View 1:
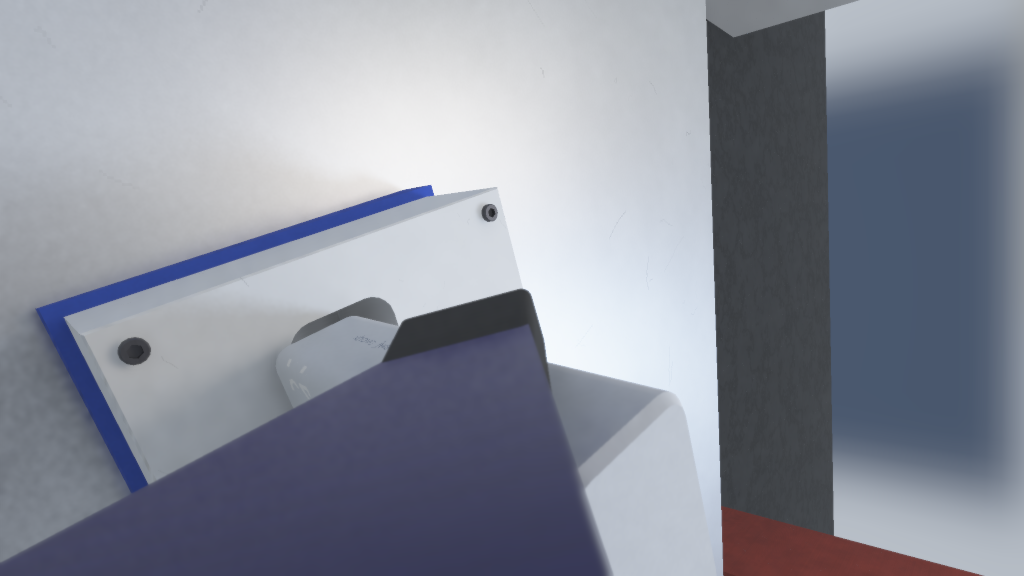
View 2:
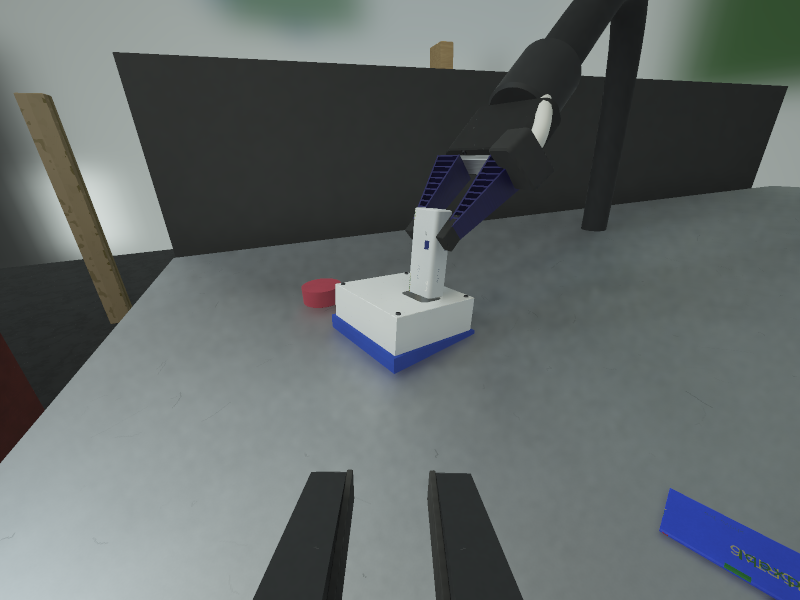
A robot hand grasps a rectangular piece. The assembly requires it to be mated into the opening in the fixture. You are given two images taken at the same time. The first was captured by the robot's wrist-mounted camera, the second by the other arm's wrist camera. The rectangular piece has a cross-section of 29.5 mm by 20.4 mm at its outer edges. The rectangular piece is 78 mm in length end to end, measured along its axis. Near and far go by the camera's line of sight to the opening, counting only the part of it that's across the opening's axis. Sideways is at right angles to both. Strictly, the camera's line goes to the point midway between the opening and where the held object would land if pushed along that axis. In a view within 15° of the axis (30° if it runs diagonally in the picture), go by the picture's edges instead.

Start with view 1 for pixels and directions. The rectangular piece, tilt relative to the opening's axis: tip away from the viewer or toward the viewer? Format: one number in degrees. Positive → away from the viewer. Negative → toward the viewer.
1

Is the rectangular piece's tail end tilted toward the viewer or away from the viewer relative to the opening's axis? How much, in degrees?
toward, 1°

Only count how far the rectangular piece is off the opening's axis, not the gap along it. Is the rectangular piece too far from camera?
No

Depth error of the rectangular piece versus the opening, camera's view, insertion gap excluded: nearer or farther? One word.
nearer

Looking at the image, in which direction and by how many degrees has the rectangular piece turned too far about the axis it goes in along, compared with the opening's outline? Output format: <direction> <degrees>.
counterclockwise 2

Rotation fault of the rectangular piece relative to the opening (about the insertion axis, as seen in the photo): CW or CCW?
CCW

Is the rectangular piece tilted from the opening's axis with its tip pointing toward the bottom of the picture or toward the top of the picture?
up

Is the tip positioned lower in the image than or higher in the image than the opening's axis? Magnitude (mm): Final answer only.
lower, 3.8 mm

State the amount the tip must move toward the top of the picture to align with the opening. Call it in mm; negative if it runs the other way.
3.8
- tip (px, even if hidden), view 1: [342, 393]
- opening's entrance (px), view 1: [362, 381]
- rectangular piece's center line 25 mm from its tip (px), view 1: [401, 422]
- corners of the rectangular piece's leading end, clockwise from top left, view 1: [275, 356], [357, 316], [398, 424], [326, 471]
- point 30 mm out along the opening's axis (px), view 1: [443, 409]
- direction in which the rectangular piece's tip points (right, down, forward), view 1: [-0.65, -0.07, 0.75]
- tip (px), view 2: [425, 294]
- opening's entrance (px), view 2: [420, 295]
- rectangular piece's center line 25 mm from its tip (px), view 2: [427, 268]
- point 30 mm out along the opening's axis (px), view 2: [423, 264]
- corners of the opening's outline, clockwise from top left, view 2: [399, 292], [418, 288], [443, 298], [423, 303]
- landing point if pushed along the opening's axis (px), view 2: [425, 294]
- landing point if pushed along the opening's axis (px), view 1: [340, 392]
